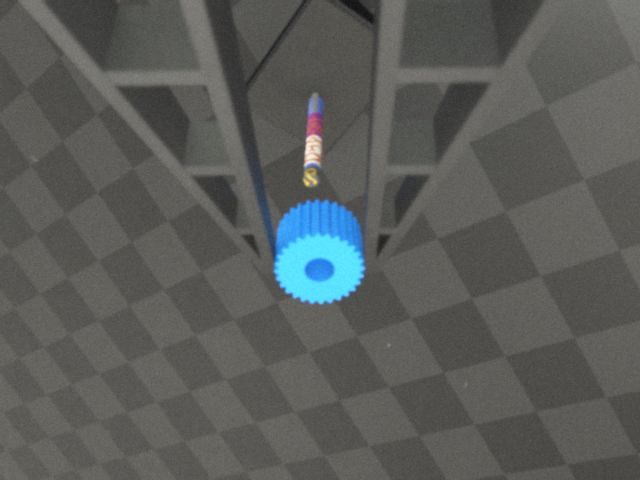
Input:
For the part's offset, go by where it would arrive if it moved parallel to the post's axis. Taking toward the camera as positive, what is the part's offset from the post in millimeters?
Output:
17 mm

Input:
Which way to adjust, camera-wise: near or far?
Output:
Far.

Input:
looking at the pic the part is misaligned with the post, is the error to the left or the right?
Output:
to the right

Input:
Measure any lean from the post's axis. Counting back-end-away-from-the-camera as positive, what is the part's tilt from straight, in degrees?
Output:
-7.6 degrees
